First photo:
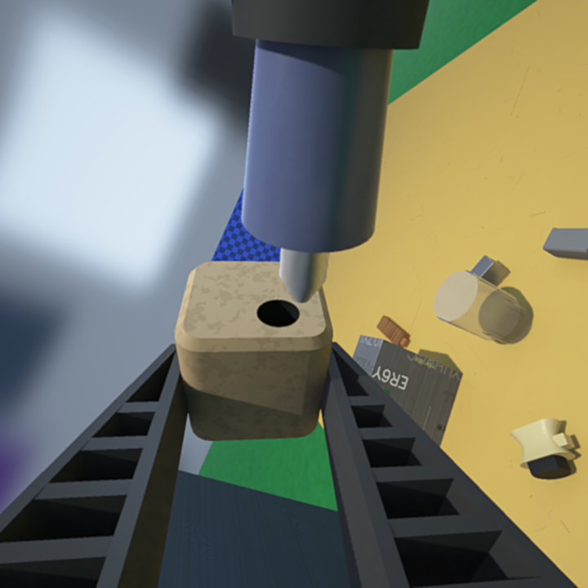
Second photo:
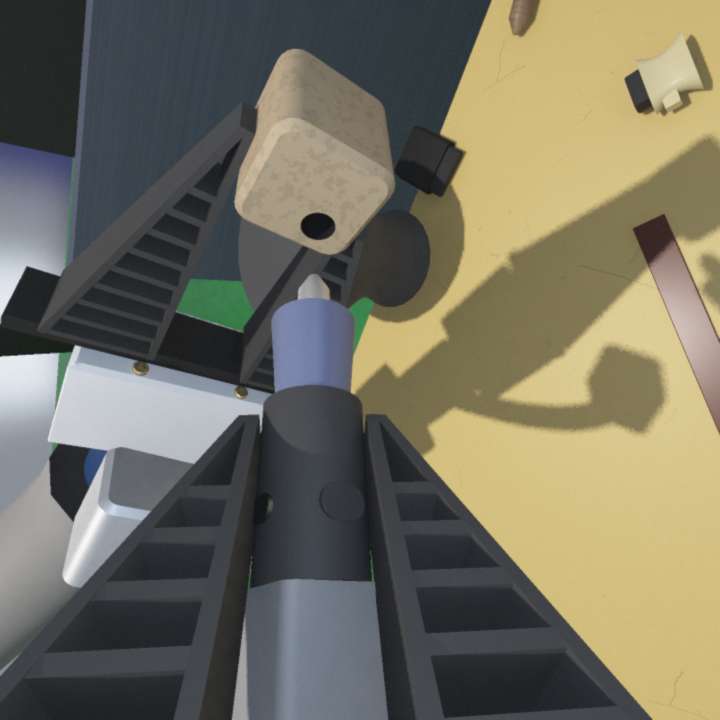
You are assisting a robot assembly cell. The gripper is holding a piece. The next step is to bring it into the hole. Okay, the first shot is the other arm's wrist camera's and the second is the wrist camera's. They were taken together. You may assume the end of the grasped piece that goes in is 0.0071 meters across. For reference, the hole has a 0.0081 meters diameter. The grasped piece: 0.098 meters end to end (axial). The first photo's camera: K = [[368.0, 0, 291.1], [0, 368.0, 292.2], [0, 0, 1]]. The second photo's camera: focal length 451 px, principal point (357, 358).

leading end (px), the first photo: (300, 297)
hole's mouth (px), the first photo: (278, 312)
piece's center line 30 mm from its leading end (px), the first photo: (321, 82)
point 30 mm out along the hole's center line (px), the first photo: (286, 147)
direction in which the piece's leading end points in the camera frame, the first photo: [-0.06, 0.80, 0.60]
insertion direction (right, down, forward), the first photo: [-0.06, 0.80, 0.60]
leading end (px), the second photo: (314, 278)
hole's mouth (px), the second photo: (318, 226)
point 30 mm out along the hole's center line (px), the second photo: (317, 332)
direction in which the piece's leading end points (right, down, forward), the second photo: [-0.04, -0.84, 0.54]
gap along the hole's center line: 9.0 mm
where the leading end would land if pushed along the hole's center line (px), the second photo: (314, 250)
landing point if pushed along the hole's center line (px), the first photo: (297, 338)
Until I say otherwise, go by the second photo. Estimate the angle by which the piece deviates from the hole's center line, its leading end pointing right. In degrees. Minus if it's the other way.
0.0
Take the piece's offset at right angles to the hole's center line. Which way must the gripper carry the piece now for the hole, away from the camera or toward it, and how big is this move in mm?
Toward the camera, 7.5 mm.
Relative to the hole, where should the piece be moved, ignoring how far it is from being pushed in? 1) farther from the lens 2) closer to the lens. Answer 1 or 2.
2
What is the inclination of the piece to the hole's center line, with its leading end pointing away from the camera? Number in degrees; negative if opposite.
0.0
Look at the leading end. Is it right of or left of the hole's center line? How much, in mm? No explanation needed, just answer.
left, 0.8 mm
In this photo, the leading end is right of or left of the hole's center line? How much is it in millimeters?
left, 0.8 mm
